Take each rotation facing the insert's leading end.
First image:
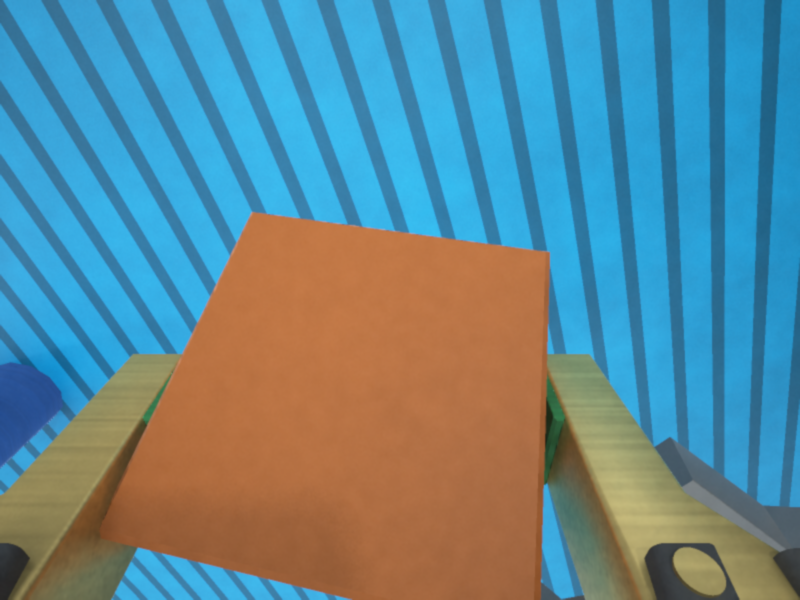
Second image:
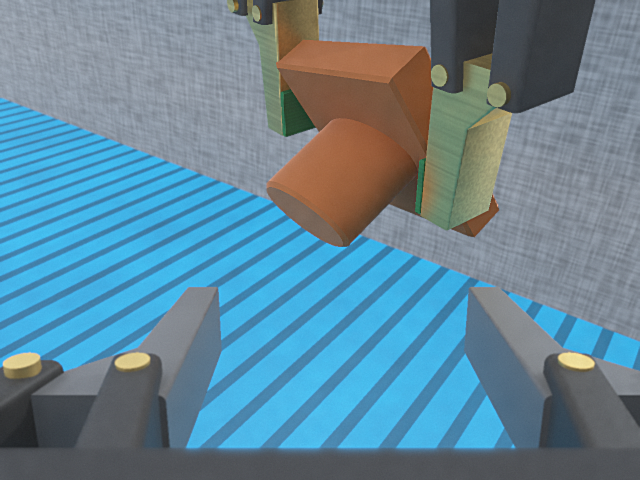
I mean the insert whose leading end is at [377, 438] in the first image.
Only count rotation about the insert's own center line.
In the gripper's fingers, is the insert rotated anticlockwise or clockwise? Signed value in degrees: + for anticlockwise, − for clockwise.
11
